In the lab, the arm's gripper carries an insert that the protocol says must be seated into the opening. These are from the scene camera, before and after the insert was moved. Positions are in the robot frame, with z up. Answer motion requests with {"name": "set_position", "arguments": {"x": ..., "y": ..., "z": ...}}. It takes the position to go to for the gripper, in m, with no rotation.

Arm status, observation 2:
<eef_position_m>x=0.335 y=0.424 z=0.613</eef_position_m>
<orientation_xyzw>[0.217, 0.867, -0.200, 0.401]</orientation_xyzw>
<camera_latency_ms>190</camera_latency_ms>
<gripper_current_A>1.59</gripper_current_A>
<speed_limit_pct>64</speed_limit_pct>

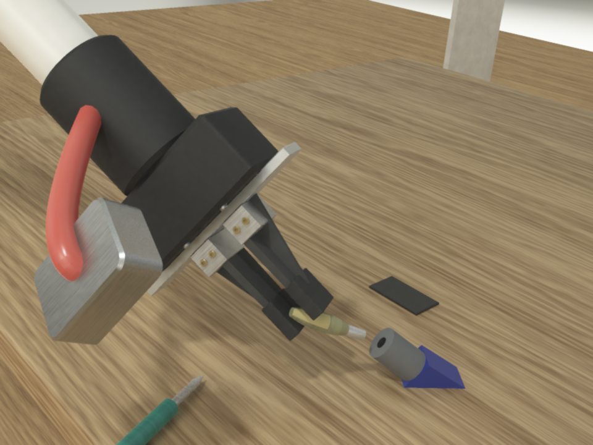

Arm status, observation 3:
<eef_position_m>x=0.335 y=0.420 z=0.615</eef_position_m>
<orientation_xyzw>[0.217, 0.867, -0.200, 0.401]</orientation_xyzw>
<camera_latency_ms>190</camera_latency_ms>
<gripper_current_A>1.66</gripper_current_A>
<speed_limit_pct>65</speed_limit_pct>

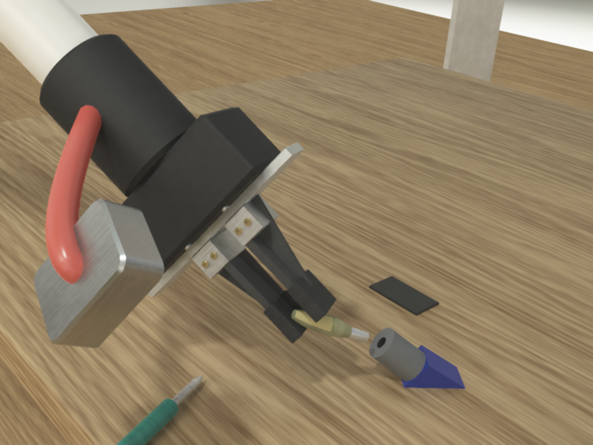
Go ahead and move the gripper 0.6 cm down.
{"name": "set_position", "arguments": {"x": 0.335, "y": 0.420, "z": 0.609}}
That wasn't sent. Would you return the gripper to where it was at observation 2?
{"name": "set_position", "arguments": {"x": 0.335, "y": 0.424, "z": 0.613}}
